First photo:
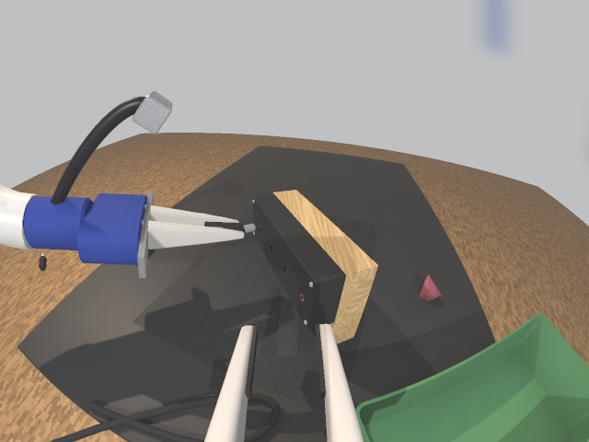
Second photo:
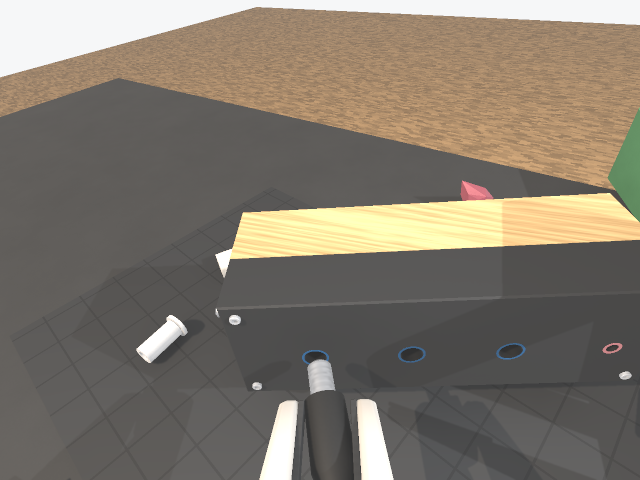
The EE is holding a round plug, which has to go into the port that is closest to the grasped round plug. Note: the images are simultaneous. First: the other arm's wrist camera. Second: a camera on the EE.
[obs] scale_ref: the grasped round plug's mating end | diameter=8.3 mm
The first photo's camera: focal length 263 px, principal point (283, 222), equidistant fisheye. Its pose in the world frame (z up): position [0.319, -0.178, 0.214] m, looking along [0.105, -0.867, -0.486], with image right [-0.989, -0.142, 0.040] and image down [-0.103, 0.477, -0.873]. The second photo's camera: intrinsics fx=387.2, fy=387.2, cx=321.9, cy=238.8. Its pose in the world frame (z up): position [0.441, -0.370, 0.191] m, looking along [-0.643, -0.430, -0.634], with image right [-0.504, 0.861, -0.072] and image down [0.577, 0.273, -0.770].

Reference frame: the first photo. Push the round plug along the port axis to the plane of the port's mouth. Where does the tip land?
(261, 225)

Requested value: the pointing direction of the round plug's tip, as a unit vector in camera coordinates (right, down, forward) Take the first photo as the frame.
[0.86, -0.21, 0.45]

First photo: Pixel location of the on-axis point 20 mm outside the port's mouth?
(243, 233)

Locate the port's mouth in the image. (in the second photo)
(315, 357)

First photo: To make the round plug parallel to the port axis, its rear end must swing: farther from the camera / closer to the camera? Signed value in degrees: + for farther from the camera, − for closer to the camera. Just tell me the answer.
+7.3

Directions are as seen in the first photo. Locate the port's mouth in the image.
(260, 230)

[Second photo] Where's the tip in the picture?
(318, 364)

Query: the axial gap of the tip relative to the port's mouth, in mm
7.5 mm

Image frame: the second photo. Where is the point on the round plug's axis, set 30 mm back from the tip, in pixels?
(332, 452)

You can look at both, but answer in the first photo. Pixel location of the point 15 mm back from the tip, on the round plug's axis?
(241, 229)

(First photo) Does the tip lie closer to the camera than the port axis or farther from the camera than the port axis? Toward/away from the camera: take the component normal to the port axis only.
closer

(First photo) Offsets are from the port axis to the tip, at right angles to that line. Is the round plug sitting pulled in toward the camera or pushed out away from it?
Pulled in toward the camera, 5.6 mm.

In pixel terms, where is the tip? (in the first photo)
(254, 226)

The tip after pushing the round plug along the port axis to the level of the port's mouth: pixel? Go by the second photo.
(319, 346)

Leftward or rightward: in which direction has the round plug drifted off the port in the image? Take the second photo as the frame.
Rightward

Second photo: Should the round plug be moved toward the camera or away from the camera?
away from the camera

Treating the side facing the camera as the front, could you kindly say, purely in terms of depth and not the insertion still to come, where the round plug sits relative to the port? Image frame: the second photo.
In front of it
